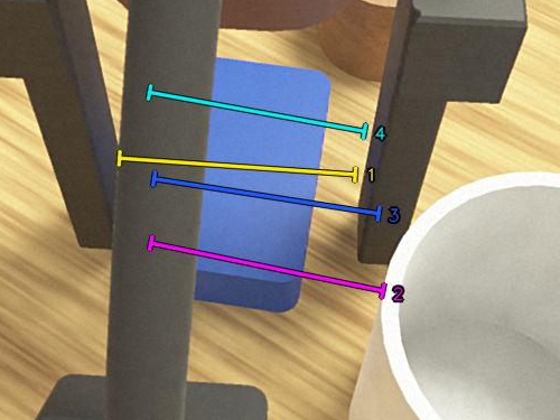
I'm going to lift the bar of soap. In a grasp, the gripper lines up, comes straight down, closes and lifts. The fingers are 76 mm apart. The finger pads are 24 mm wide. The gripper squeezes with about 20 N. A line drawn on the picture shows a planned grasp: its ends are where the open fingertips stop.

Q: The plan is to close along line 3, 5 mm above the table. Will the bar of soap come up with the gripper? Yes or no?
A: Yes
